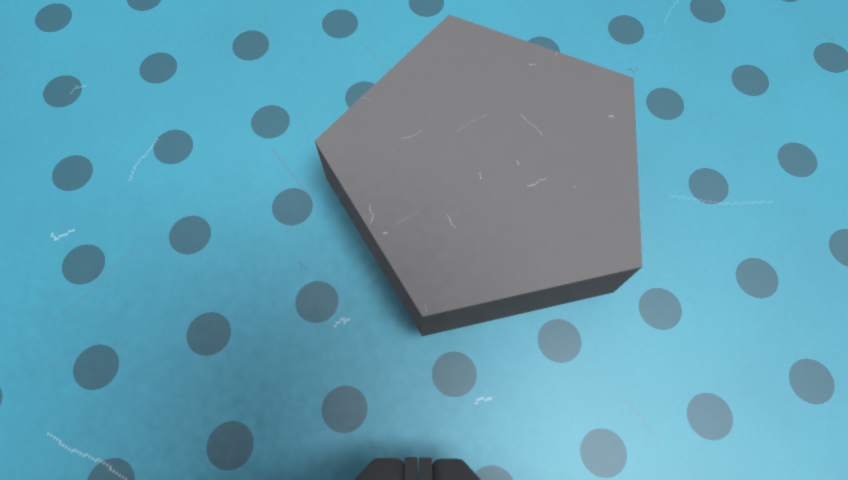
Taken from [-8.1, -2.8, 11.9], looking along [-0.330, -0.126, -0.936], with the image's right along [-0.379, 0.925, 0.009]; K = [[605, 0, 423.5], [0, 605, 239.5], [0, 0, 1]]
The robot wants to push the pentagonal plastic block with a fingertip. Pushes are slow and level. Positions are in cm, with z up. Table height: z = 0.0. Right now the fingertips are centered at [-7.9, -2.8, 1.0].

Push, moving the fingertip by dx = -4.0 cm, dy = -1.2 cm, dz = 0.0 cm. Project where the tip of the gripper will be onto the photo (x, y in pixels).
[440, 246]

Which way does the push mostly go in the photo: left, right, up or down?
up

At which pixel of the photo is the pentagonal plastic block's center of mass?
[487, 174]

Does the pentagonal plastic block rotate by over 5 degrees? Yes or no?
Yes
